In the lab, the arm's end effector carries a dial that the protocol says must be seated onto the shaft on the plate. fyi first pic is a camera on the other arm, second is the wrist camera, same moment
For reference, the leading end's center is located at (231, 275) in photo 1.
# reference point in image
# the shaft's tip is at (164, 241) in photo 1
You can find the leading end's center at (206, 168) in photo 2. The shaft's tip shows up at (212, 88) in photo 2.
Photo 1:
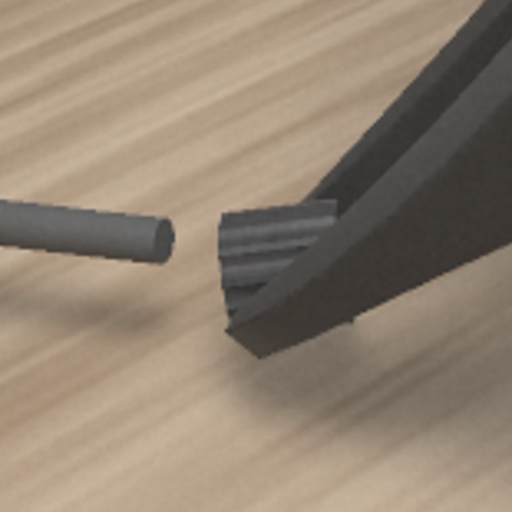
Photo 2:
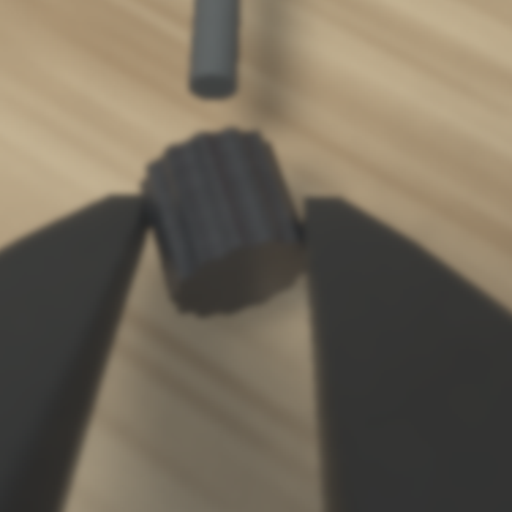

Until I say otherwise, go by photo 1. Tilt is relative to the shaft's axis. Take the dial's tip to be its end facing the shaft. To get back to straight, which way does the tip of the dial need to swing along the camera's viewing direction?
Away from the camera
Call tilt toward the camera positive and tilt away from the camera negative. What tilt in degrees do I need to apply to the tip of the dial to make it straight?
-13°
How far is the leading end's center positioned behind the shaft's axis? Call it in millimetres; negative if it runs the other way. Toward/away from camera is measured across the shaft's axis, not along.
2.1
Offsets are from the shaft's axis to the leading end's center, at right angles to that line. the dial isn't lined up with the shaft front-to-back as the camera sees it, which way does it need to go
forward, toward the camera
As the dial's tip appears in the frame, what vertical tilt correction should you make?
Tip tilted up
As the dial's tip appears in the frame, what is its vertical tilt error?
Tip tilted down
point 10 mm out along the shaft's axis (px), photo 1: (247, 251)
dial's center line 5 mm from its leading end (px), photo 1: (275, 269)
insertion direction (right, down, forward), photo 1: [-0.98, -0.11, 0.15]
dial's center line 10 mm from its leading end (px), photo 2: (234, 252)
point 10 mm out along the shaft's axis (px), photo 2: (208, 172)
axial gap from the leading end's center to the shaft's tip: 7.6 mm
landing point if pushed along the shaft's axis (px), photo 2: (210, 105)
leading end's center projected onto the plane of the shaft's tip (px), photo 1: (168, 267)
